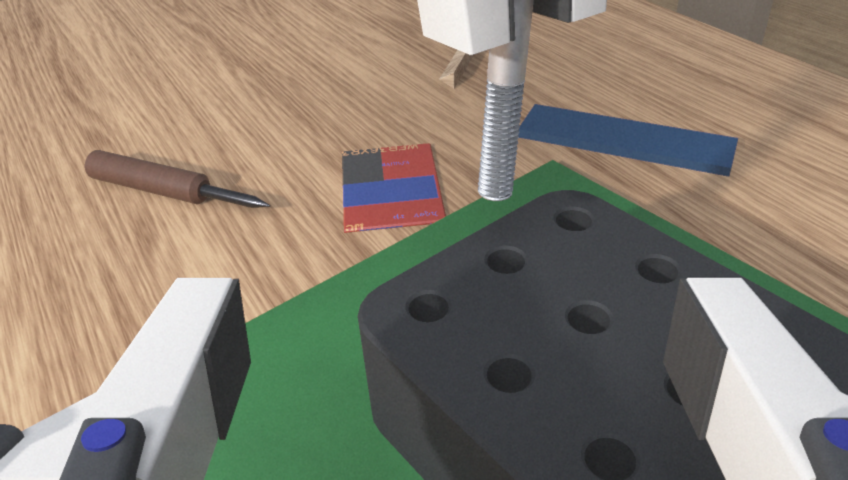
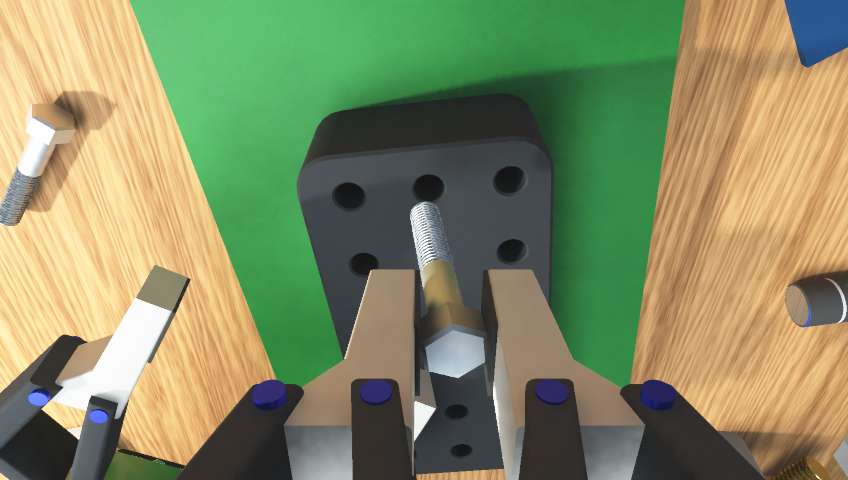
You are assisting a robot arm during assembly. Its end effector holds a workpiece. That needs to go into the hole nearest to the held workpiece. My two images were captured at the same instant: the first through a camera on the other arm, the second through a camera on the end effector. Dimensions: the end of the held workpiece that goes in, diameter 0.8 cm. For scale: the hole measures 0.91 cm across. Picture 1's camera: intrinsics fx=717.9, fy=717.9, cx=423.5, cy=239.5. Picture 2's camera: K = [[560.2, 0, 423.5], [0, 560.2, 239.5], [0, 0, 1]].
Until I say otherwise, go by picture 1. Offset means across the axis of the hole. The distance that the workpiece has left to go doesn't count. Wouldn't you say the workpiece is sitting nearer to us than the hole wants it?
No

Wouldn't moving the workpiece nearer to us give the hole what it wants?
Yes

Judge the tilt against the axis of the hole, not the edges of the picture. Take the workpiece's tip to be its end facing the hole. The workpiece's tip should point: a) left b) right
b

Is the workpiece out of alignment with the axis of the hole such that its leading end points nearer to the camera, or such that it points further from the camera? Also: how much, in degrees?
5 deg nearer

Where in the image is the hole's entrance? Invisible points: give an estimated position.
(505, 259)

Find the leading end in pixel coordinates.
(495, 192)

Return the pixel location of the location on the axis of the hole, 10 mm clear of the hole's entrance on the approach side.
(507, 226)

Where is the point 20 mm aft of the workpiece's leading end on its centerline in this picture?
(502, 110)

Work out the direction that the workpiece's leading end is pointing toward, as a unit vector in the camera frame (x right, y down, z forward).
[-0.03, 0.83, 0.56]

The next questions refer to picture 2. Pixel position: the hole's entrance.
(429, 189)

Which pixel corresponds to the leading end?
(424, 213)

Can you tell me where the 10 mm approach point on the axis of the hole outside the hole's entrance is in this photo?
(429, 206)

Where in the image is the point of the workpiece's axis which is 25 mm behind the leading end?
(436, 268)

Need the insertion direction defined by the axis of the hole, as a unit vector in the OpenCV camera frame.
[0.00, -0.57, 0.82]

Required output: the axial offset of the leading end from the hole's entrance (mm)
18.4

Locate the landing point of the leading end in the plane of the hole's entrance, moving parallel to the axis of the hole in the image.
(424, 180)

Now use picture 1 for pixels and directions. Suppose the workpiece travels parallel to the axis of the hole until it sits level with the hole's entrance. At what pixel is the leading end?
(493, 255)
